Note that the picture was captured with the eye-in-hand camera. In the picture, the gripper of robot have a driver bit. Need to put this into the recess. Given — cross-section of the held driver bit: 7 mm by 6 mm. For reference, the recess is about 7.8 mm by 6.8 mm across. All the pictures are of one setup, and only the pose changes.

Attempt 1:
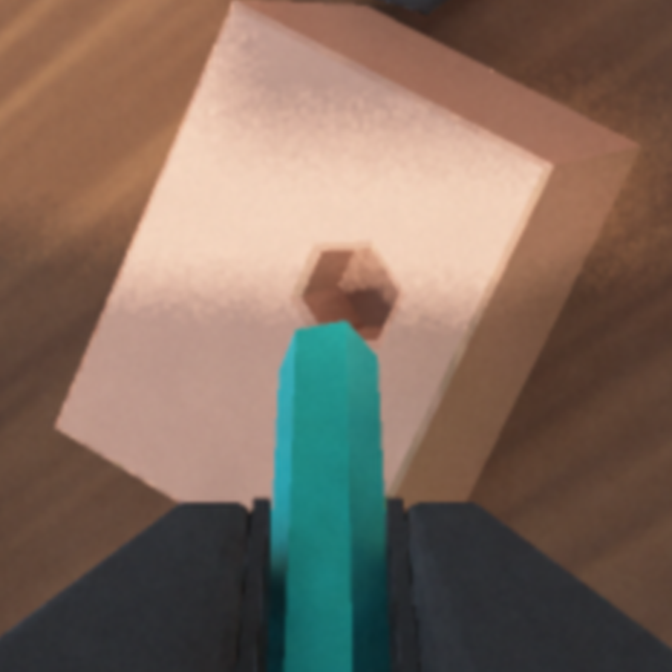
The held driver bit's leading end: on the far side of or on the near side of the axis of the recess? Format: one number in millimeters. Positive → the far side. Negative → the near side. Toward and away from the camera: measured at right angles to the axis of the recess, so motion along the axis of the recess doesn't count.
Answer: -0.7
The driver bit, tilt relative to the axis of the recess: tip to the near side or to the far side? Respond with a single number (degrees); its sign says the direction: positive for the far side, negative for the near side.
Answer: 13
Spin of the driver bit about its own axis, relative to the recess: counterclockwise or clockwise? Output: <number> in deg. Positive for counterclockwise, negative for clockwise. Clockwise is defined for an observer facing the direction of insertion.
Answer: 2
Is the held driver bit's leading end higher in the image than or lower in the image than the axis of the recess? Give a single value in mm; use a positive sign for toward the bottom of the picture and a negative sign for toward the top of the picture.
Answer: 3.9
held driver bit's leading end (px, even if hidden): [328, 360]
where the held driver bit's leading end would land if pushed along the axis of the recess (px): [373, 342]
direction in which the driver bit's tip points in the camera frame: [0.00, -0.45, 0.89]

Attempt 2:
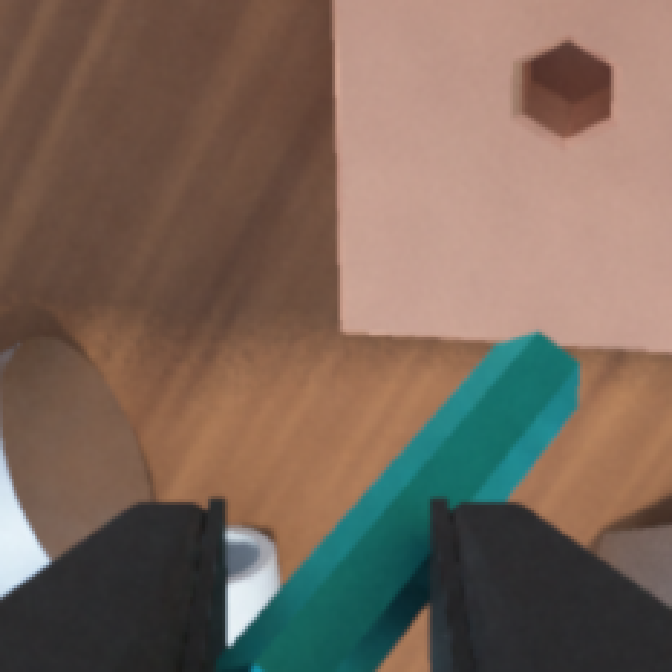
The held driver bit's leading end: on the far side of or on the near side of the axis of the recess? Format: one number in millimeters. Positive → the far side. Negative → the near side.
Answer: 12.3
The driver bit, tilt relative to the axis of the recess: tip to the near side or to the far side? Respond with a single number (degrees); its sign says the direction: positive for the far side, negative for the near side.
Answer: -3
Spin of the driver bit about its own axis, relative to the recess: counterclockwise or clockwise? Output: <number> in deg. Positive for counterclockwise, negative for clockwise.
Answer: -1
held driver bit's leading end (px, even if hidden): [538, 373]
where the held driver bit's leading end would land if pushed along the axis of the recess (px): [564, 248]
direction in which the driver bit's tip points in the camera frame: [0.44, -0.42, 0.79]

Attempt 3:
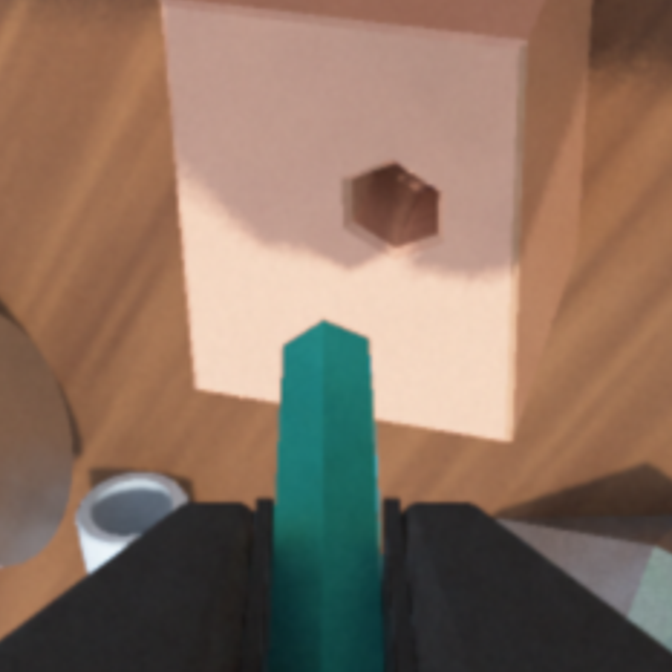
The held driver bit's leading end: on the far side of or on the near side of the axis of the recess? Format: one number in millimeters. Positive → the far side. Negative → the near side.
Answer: 1.2
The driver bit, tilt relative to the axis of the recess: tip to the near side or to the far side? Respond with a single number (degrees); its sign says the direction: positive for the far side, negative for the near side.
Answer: 17
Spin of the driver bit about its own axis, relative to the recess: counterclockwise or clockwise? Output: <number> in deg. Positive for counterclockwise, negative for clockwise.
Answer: 5
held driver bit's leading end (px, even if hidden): [328, 360]
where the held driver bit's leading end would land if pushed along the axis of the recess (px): [392, 224]
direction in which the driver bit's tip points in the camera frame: [0.00, -0.45, 0.89]

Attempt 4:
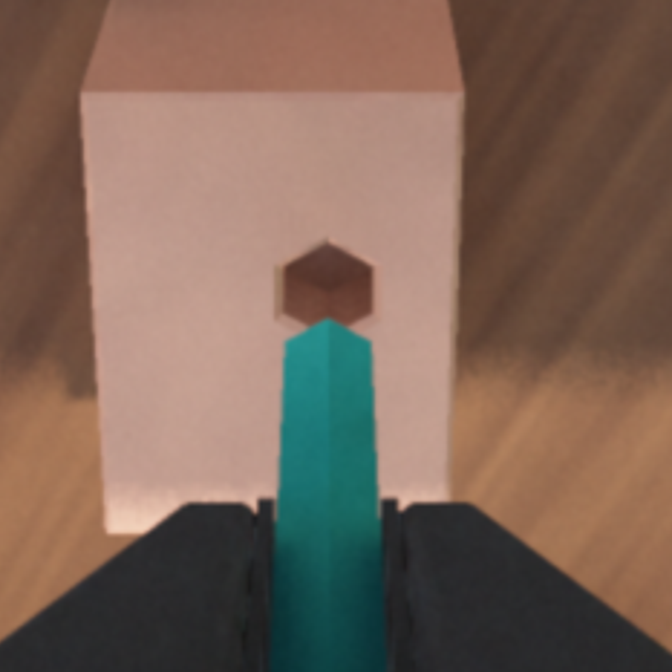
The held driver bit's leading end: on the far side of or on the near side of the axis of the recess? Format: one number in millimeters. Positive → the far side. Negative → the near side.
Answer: 0.0
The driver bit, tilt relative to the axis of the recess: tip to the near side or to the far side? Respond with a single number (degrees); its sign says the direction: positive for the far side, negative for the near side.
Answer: 0
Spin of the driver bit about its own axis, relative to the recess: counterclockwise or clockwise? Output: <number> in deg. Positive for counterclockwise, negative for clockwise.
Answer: 0
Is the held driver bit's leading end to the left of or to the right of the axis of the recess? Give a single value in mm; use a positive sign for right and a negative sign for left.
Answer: 0.0
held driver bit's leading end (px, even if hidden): [328, 360]
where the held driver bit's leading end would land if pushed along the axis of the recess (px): [328, 293]
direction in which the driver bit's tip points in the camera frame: [0.00, -0.45, 0.89]

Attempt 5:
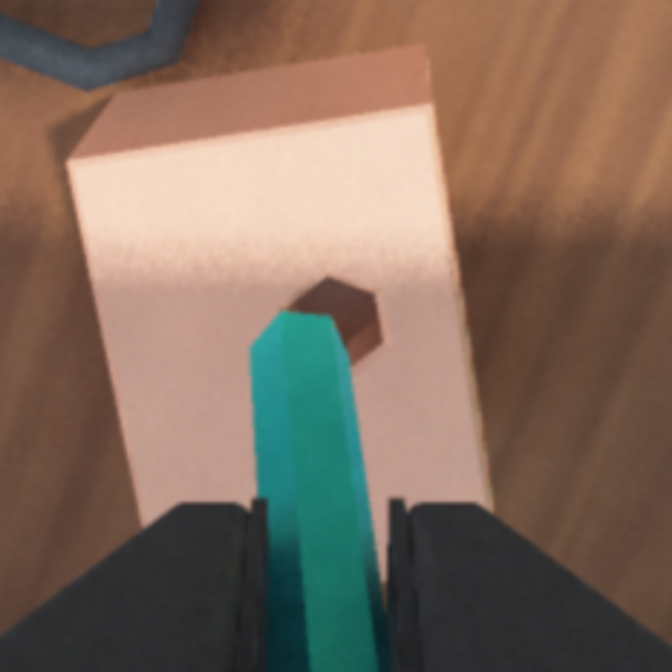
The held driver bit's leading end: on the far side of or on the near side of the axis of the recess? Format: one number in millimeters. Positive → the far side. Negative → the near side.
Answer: -1.9
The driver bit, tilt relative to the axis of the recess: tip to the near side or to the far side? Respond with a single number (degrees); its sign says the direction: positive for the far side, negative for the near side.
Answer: -11
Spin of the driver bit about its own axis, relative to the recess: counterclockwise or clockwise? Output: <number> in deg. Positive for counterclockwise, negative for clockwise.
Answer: 12
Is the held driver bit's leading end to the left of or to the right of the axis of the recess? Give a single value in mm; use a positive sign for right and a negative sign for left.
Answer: -2.4
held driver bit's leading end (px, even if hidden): [298, 349]
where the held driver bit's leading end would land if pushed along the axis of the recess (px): [306, 299]
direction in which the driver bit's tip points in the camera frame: [-0.06, -0.48, 0.88]

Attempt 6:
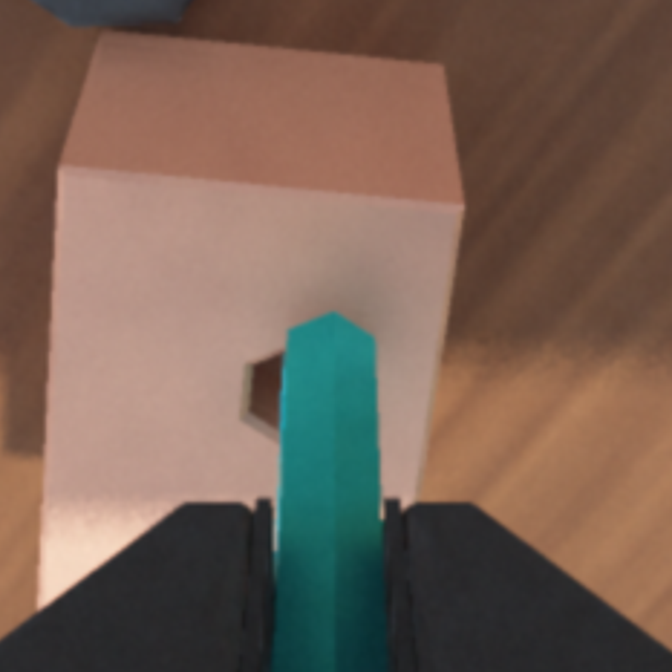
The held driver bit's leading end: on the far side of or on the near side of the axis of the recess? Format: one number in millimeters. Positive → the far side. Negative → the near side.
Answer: -3.9
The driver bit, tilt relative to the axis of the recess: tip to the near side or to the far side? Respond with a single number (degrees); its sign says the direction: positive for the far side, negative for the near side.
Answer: -1
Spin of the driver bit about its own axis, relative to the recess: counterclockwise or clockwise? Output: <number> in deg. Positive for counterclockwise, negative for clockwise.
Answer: 0
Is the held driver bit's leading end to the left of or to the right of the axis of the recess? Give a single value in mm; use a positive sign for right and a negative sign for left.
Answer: 2.1
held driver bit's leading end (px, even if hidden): [328, 352]
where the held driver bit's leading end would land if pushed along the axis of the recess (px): [328, 348]
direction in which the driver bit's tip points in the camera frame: [0.00, -0.47, 0.88]

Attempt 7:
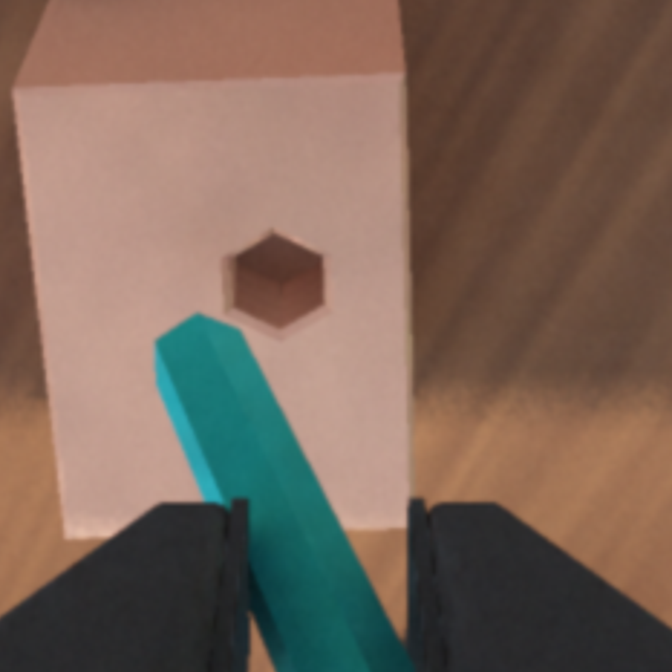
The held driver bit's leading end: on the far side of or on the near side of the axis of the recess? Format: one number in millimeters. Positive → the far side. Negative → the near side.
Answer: 1.5
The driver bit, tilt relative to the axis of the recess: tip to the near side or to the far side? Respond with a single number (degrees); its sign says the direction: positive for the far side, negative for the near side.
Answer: -1
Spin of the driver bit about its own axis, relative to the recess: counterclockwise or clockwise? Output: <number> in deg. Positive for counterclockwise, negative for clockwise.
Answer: -2
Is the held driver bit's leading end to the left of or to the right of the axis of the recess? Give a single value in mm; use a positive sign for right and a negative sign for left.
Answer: -5.2
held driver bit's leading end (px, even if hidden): [196, 353]
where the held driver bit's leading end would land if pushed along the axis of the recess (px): [204, 297]
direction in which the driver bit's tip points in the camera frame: [-0.28, -0.47, 0.84]

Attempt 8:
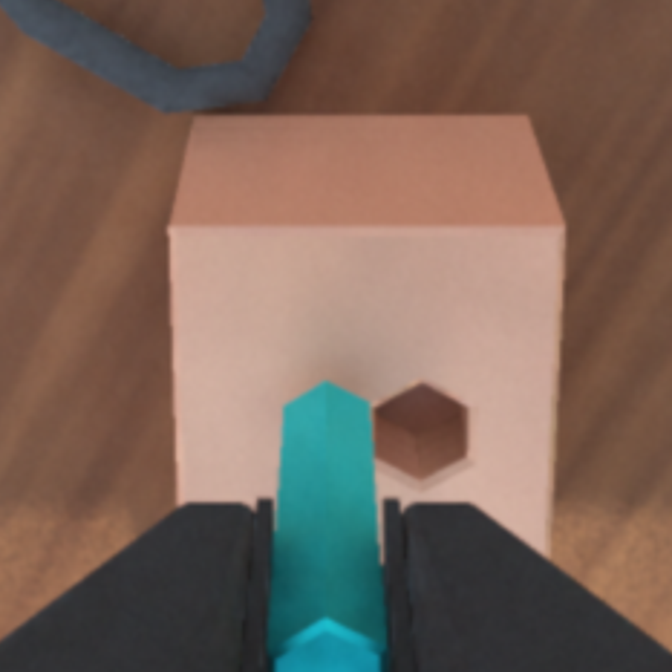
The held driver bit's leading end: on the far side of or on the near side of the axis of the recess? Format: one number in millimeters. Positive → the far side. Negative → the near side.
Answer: -2.0
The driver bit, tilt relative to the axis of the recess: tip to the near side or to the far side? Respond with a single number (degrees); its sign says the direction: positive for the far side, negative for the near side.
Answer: 6
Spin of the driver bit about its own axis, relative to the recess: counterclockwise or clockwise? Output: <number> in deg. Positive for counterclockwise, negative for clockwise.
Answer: 2
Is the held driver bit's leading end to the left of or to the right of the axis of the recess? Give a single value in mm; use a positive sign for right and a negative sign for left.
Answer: -6.6
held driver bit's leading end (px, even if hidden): [327, 425]
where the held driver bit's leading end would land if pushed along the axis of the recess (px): [327, 415]
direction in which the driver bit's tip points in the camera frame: [0.00, -0.27, 0.96]
